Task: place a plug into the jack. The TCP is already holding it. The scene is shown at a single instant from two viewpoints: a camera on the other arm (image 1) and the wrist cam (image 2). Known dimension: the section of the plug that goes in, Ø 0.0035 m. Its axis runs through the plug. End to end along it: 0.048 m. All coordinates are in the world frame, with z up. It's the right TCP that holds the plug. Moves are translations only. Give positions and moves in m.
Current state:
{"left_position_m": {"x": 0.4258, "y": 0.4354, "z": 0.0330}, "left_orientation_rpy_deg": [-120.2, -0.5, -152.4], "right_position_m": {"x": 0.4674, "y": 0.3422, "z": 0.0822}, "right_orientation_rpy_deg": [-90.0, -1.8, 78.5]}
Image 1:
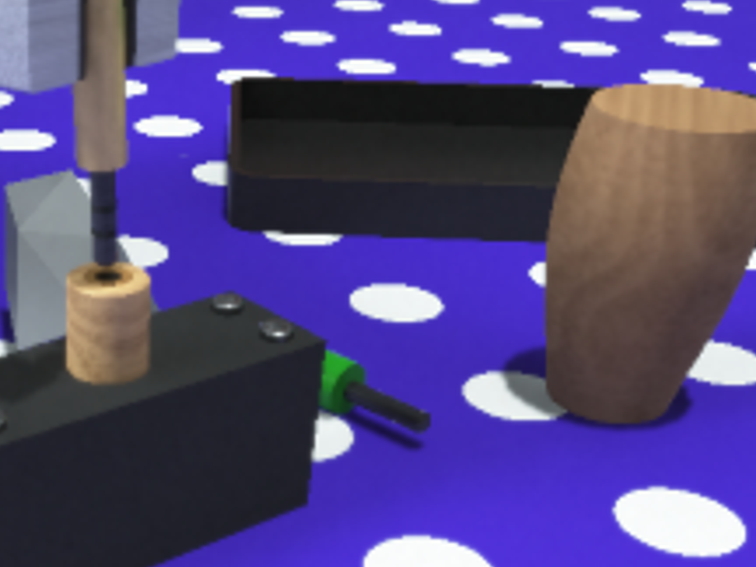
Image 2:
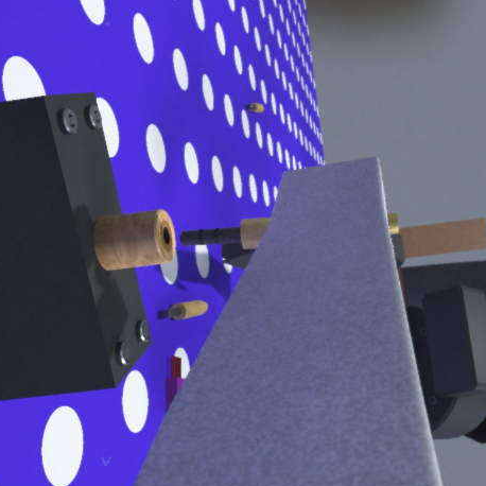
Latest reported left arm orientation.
[-120.2, -0.5, -152.4]

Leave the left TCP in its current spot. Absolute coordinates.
{"x": 0.4258, "y": 0.4354, "z": 0.0330}
